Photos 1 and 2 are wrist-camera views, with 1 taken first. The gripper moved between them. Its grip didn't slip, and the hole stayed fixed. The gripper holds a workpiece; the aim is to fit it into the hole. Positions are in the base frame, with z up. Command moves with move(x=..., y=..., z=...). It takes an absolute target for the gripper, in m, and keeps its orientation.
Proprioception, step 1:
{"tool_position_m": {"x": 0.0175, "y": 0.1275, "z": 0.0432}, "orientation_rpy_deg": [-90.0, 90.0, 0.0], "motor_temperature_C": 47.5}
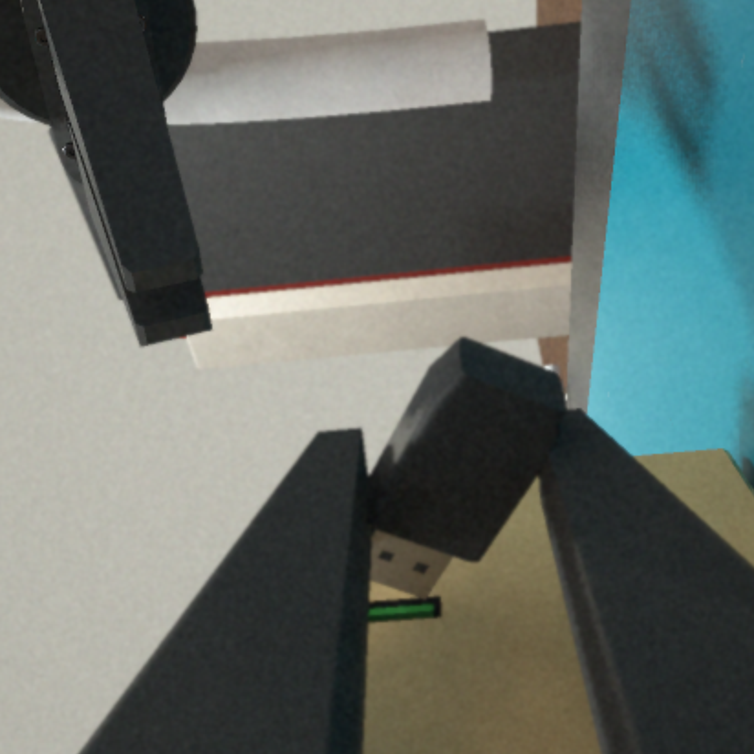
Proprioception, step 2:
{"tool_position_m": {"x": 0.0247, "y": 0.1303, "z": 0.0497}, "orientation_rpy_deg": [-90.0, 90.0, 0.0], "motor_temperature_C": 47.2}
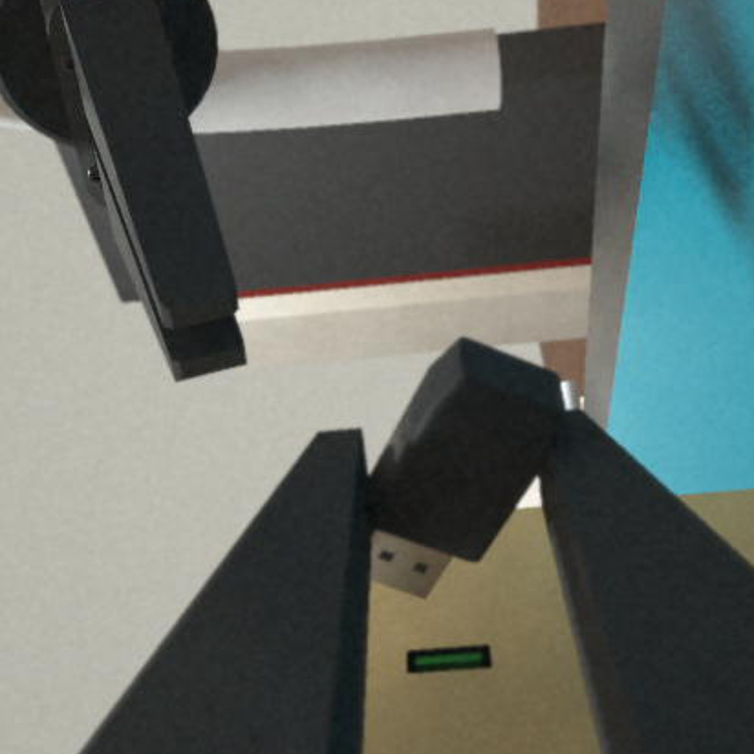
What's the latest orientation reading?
[-90.0, 90.0, 0.0]
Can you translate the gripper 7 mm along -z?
move(x=0.0247, y=0.1303, z=0.0427)
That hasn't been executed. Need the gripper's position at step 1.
{"x": 0.0175, "y": 0.1275, "z": 0.0432}
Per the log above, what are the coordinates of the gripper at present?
{"x": 0.0247, "y": 0.1303, "z": 0.0497}
